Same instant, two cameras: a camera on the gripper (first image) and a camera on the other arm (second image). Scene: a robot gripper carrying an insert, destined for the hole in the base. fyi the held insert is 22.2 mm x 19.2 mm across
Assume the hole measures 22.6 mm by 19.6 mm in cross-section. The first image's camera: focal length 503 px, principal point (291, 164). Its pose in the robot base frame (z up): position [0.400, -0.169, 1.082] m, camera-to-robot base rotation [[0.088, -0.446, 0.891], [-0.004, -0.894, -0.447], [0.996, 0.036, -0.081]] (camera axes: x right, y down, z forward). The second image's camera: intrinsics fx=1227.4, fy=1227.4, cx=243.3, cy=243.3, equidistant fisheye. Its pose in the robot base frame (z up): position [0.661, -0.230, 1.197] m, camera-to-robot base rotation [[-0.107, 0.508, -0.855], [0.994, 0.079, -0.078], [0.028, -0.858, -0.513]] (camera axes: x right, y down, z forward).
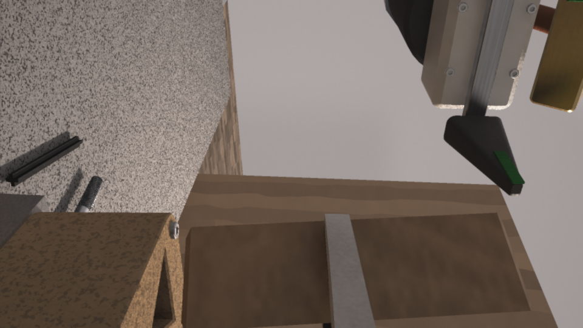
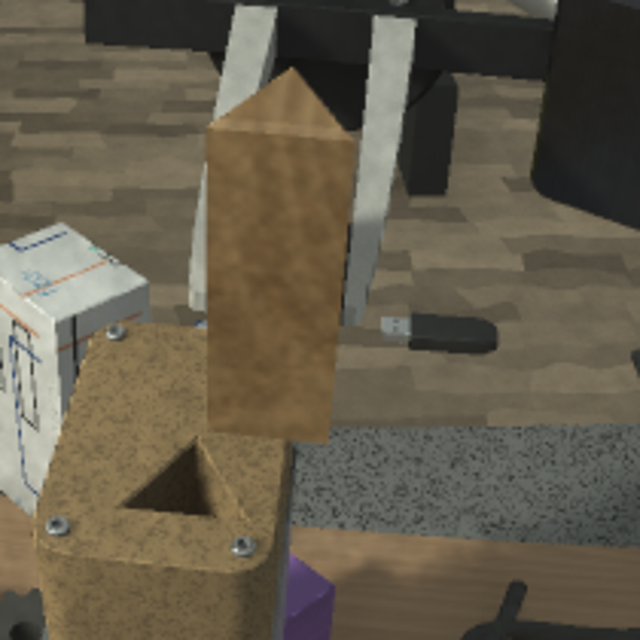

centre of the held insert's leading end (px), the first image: (187, 288)
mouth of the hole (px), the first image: (164, 303)
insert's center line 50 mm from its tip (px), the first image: (418, 275)
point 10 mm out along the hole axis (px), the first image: (204, 303)
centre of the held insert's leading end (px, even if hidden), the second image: (271, 416)
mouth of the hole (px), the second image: (187, 486)
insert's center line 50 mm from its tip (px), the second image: (280, 207)
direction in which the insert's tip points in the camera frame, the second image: [-0.01, 0.76, 0.65]
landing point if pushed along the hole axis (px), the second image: (270, 451)
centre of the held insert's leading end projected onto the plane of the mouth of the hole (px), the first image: (143, 287)
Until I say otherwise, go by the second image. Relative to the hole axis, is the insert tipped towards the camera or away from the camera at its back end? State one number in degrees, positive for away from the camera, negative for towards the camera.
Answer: -5
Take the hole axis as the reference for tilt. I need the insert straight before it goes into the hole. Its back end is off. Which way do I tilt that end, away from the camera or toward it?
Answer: Away from the camera.
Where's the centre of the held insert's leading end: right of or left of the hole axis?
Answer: right
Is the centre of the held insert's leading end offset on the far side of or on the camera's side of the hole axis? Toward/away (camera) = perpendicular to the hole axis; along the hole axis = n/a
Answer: far side
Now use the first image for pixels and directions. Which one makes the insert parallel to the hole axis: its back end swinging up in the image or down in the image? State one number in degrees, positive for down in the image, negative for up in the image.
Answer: 4
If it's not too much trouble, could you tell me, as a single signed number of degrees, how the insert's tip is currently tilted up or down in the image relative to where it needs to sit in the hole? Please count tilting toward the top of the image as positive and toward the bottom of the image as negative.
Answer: -4°
